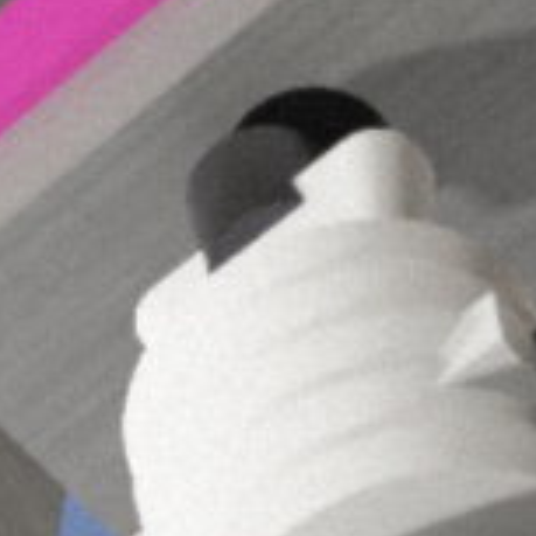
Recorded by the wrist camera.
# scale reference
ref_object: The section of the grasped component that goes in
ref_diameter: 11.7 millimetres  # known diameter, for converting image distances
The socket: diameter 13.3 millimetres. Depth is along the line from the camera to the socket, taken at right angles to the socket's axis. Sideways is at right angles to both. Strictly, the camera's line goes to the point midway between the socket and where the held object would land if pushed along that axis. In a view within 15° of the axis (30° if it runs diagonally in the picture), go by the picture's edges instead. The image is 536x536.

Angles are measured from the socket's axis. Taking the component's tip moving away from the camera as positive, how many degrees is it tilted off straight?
-3.0°
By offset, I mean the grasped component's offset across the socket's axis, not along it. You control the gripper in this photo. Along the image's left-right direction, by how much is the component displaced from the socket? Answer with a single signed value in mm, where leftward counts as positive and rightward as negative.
+4.1 mm
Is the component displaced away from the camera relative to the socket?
No
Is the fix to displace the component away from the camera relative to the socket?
Yes
